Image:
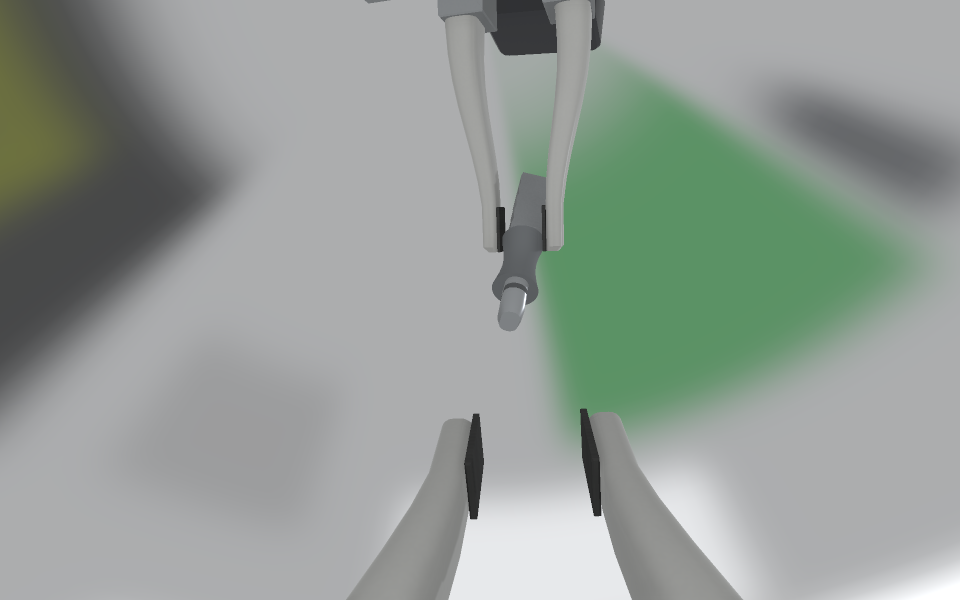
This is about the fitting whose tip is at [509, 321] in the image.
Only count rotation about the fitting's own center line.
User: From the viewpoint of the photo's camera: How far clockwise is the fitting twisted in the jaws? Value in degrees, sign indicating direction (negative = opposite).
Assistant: 20
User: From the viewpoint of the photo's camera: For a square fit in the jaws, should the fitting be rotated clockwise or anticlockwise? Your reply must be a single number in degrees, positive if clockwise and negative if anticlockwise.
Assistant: -20
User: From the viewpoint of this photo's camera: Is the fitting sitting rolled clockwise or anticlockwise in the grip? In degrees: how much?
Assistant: clockwise, 20°
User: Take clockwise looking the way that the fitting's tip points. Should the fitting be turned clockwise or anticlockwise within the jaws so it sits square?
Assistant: clockwise
